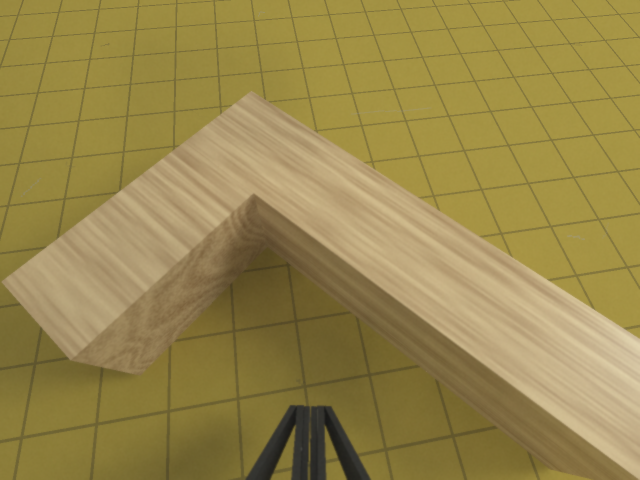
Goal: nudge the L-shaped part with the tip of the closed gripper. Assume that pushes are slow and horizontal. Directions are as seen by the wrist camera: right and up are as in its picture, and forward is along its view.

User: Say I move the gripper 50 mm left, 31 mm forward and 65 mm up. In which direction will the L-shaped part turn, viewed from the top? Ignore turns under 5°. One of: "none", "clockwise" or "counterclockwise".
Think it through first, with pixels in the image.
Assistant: The push goes from [310, 413] to [157, 163].
In the image, it goes mostly up.
The center of mass is at [323, 265].
The push's line passes left of the center of mass.
Pushing up, left of the center of mass, turns it clockwise.
Answer: clockwise
